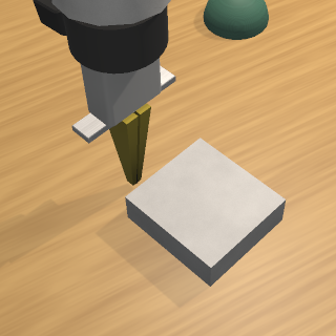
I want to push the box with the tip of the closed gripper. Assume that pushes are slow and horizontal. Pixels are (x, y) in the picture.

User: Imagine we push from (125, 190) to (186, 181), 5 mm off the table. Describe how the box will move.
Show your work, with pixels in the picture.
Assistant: In the picture, it goes mostly right.
The center of mass is at (205, 208). Projected to the push's height, it's at (204, 214).
The push's line passes above the center of mass.
Pushing right, above the center of mass, turns it clockwise.
Answer: It slides, and turns clockwise by about 15° (seen from above).
